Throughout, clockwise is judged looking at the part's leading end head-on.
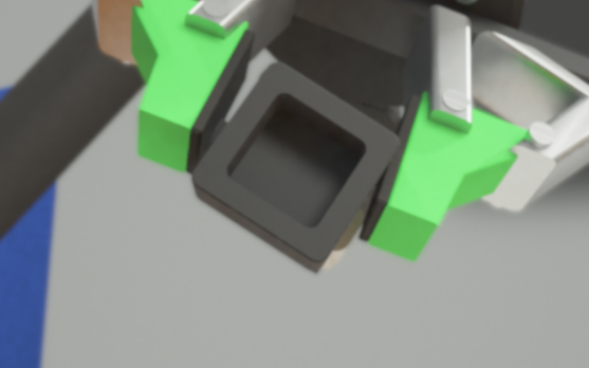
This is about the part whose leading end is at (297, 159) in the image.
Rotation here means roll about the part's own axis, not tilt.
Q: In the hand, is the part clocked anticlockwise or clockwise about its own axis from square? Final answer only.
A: clockwise
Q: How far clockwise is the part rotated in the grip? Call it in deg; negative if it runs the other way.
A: 12
